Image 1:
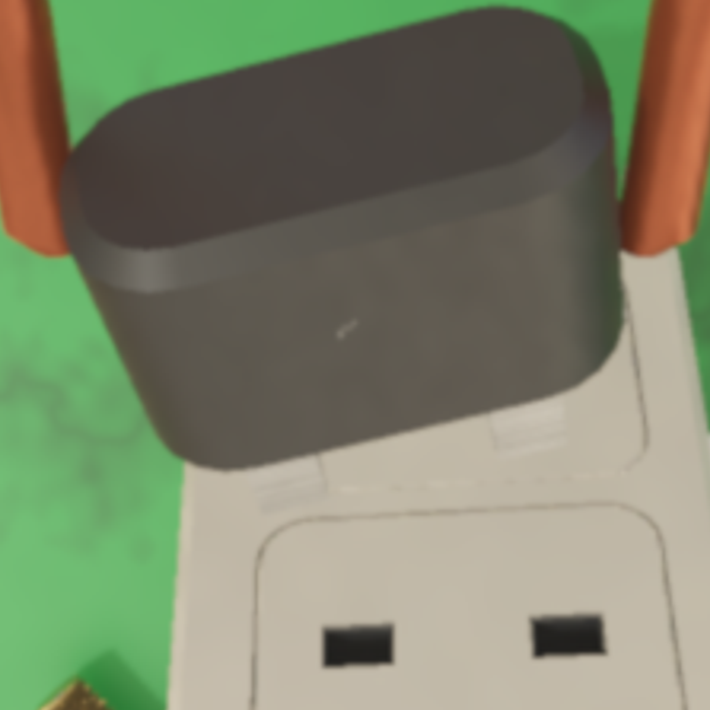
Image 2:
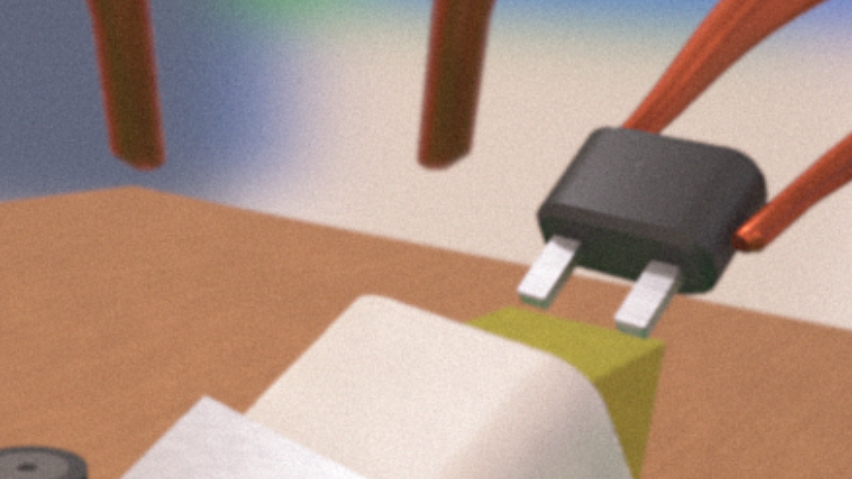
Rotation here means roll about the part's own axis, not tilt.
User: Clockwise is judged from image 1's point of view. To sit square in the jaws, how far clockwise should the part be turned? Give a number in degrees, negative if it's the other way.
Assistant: 9.2
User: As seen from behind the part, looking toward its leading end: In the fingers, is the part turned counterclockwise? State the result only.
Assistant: yes
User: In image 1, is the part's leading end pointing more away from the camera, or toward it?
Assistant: away
